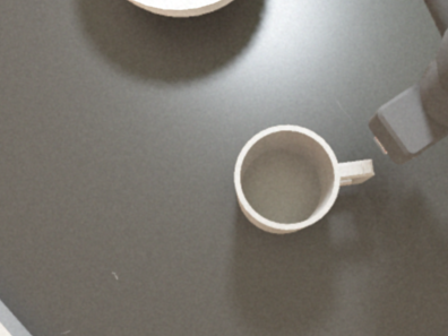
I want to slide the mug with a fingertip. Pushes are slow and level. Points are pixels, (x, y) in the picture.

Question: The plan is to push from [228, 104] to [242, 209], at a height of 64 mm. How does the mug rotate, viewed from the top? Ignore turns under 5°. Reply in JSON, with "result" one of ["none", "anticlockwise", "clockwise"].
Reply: {"result": "anticlockwise"}
